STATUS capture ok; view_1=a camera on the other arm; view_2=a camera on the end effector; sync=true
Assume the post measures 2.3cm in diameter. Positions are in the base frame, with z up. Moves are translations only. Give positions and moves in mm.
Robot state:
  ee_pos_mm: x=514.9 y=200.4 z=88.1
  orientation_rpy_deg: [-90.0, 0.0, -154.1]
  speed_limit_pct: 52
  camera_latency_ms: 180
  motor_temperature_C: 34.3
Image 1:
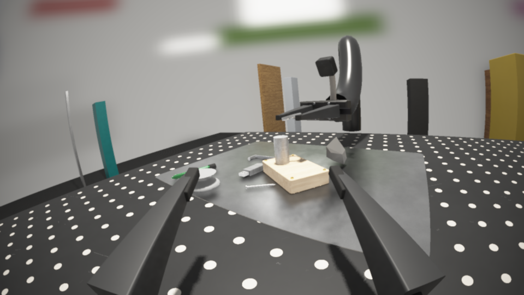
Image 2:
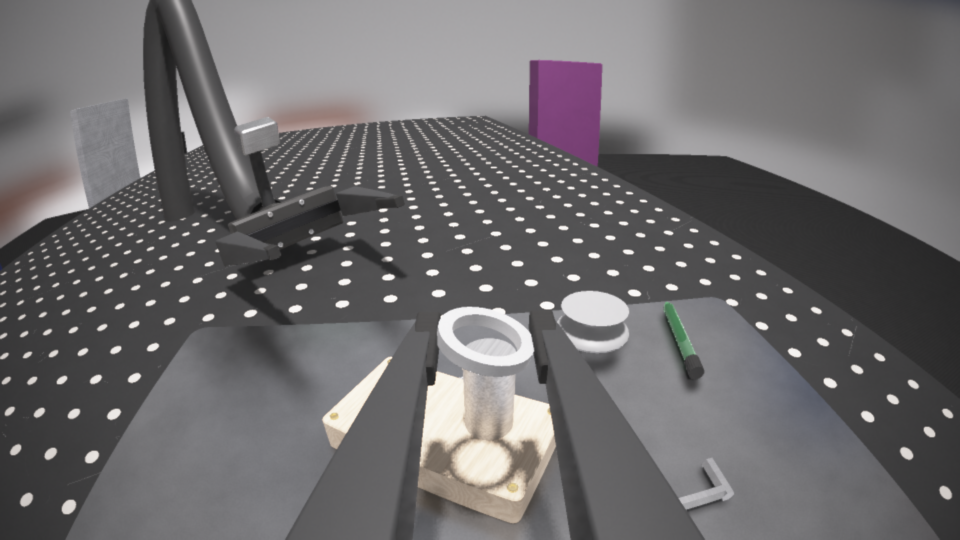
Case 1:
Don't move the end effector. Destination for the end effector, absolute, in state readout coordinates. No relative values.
x=514.9 y=200.4 z=88.1
